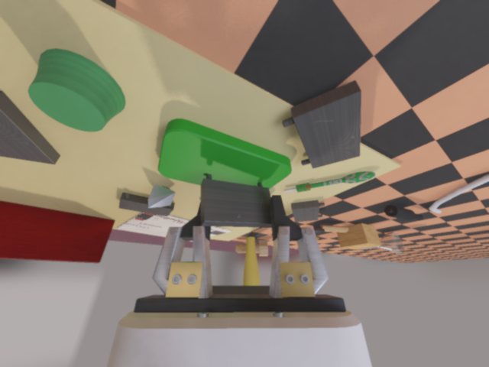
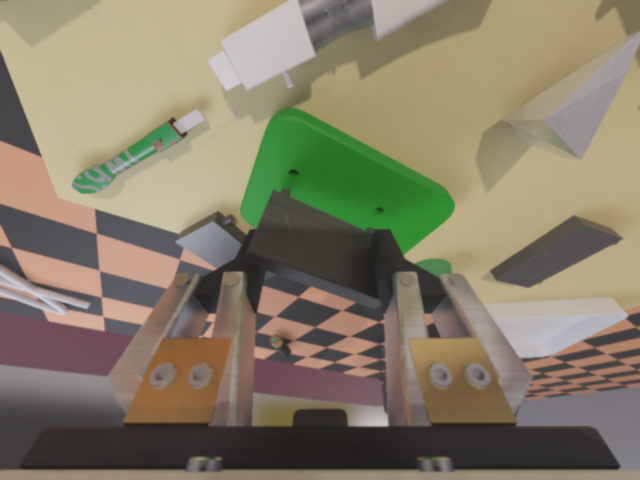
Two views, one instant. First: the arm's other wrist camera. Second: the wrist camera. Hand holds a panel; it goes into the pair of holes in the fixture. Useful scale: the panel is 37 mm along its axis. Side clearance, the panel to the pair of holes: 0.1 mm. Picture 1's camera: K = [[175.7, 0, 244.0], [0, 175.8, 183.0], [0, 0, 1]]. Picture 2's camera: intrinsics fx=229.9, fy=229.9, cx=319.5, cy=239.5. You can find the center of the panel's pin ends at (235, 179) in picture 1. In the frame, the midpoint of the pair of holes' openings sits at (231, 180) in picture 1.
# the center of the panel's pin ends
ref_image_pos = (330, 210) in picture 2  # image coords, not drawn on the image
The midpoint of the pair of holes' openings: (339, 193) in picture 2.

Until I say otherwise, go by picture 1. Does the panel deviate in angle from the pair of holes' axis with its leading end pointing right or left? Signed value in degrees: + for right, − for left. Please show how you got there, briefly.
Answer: Leading end at (235, 179)
30 mm back along its center line: (241, 215)
If it were straight, that would be at (234, 217)
The difference has a component of 6.0 px right
At about 1.47 px/mm, that's 6.0 / 1.47 = 4.1 mm
Its back end leans asin(4.1 / 30) = 8° that way, so its leading end points left
=> -8

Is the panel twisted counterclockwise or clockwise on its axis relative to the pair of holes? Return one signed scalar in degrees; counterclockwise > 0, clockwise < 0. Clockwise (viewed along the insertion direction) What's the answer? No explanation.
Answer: 1

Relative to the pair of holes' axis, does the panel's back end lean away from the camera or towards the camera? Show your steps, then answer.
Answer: If it were straight, the panel would be seen about 60° from end-on
It's seen about 56° from end-on
Its back end leans 60 - 56 = 4° towards the camera, so its leading end points away from the camera
=> Towards

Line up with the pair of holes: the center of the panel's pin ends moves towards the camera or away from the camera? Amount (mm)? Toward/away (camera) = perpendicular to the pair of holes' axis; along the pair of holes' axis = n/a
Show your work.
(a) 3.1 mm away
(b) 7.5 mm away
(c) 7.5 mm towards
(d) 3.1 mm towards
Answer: Picture 1: leading end at (235, 179), pair of holes at (231, 180)
Picture 2: leading end at (330, 210), pair of holes at (339, 193)
Let g be the gap along the axis, d the offset away from picture 1's camera, and s the offset to the right in picture 1
s ≈ 3.3 mm
In picture 1 it looks -1.5 mm out along the axis: 0.87 g + 0.5 d - 0.01 s = -1.5
In picture 2 it looks 7.0 mm out along the axis: 0.59 g - 0.79 d - 0.15 s = 7.0
Solving: g = 2.6 mm, d = -7.5 mm
=> b

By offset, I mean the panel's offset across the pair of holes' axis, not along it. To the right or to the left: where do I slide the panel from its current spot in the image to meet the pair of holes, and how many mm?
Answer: To the left, 3.3 mm

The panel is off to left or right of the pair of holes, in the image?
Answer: Right

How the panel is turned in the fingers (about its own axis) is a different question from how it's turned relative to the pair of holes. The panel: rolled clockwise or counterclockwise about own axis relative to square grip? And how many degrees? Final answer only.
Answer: 25° clockwise
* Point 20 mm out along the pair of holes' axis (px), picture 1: (230, 203)
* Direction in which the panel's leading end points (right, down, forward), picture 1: [-0.14, -0.83, 0.53]
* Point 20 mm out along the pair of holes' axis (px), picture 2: (342, 226)
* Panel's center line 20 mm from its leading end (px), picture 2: (324, 246)
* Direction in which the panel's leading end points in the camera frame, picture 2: [0.14, -0.77, 0.62]
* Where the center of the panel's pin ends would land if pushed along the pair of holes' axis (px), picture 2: (330, 207)
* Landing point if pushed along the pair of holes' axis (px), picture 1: (235, 176)

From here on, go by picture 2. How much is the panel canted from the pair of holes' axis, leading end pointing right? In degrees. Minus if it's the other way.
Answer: 8

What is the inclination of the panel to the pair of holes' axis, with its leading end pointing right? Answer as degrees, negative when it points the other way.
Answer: 8

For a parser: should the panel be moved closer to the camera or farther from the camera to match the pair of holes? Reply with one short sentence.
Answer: It should be moved closer to the camera.
